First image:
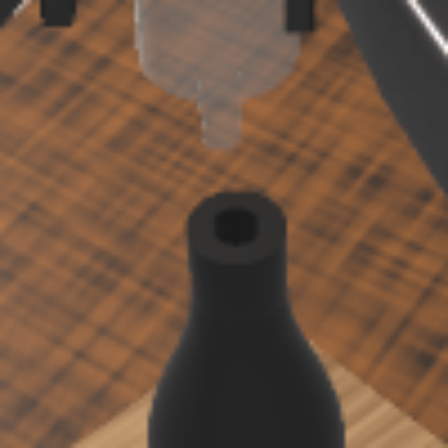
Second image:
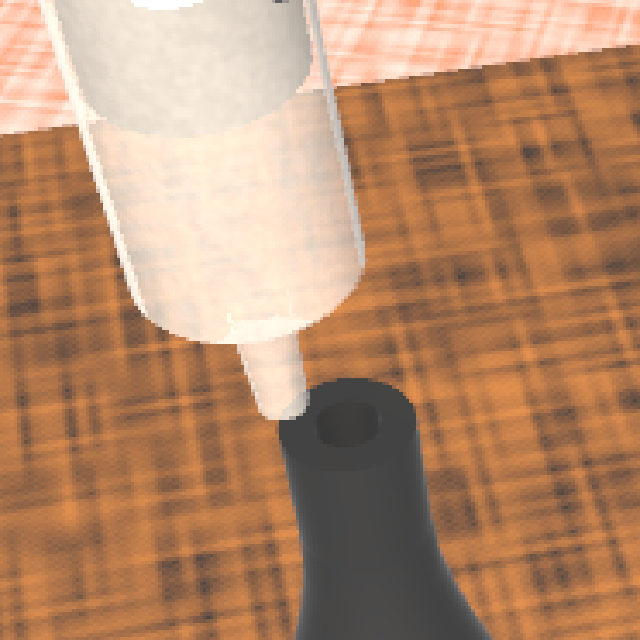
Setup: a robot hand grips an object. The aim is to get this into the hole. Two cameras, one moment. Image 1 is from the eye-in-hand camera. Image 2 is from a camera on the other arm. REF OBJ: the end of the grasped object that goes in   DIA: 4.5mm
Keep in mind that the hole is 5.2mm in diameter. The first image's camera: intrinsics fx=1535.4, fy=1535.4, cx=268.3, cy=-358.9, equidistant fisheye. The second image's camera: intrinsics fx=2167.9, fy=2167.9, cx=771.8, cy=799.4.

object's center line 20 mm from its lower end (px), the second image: (224, 173)
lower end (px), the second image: (283, 403)
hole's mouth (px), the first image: (236, 226)
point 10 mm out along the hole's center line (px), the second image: (328, 320)

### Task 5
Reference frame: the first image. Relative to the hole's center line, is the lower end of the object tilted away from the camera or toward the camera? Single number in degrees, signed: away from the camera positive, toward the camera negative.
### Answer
-2
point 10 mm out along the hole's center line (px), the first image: (233, 163)
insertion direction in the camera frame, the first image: [0.01, 0.88, 0.47]
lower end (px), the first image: (221, 139)
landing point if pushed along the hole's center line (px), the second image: (298, 474)

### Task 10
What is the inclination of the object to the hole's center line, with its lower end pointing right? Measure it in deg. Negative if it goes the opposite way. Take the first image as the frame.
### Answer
0
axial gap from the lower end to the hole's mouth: 7 mm
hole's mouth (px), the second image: (347, 424)
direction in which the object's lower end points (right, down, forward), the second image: [0.01, 0.60, 0.80]

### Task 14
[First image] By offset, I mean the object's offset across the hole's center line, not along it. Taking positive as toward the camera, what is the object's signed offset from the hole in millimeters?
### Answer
-6 mm

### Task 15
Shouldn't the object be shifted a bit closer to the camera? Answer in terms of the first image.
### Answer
Yes
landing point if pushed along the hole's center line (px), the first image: (223, 183)
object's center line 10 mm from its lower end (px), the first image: (218, 68)

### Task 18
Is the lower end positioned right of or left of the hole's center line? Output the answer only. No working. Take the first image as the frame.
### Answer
left

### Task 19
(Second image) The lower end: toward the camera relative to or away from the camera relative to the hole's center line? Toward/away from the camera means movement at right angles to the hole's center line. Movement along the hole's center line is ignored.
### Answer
toward
